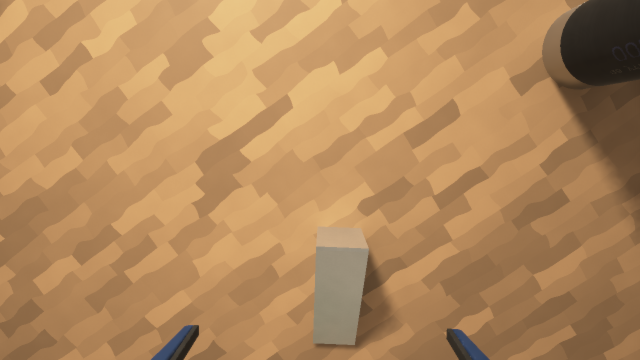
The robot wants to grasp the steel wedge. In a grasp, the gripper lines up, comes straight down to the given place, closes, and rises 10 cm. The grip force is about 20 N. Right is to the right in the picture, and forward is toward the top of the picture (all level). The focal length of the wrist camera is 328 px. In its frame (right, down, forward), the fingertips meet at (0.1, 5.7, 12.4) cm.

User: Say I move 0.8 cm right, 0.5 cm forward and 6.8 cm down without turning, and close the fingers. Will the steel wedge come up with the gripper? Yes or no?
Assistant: Yes

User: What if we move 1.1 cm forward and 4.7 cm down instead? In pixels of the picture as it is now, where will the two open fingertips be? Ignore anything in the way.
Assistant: (232, 255) and (413, 257)

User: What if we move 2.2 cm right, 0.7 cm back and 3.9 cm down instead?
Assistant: (273, 297) and (460, 299)

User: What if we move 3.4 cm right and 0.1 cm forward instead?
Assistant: (290, 328) and (538, 332)

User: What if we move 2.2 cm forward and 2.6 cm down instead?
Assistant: (218, 249) and (427, 251)
